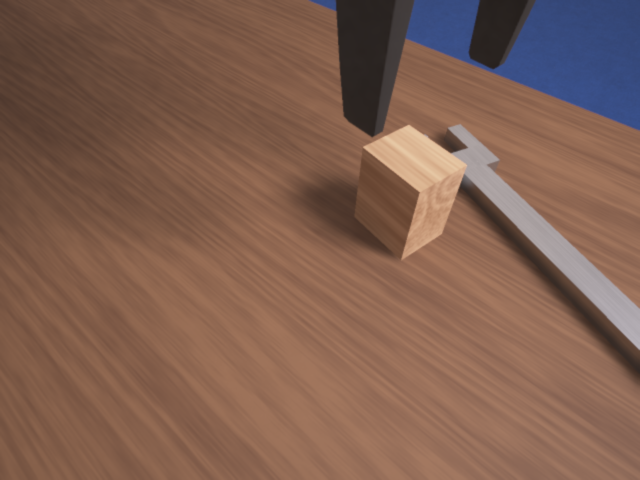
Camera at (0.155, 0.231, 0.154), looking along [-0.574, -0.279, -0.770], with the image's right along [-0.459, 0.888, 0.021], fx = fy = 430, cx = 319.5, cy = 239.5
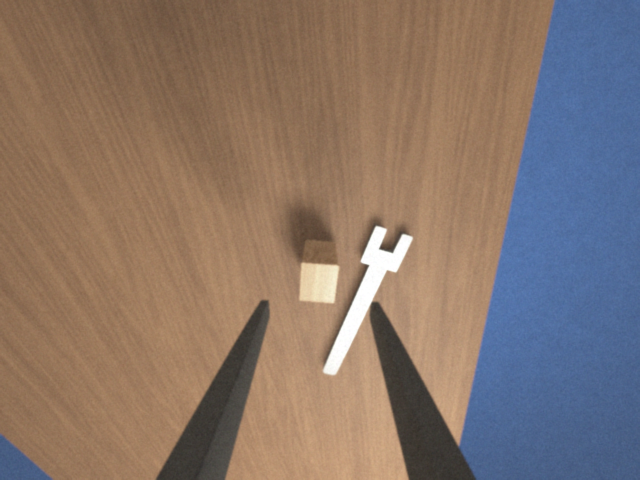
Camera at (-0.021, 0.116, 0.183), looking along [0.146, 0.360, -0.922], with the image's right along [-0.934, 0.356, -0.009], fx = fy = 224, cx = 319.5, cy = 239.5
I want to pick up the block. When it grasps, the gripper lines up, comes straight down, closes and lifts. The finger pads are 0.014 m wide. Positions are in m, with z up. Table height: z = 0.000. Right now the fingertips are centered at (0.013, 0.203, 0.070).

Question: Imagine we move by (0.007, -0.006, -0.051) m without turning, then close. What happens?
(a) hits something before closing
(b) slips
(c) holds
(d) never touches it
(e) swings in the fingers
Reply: c

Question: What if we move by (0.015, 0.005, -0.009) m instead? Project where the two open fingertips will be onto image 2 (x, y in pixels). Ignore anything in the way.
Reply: (256, 310) and (348, 312)

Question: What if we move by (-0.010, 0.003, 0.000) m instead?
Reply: (285, 305) and (386, 307)
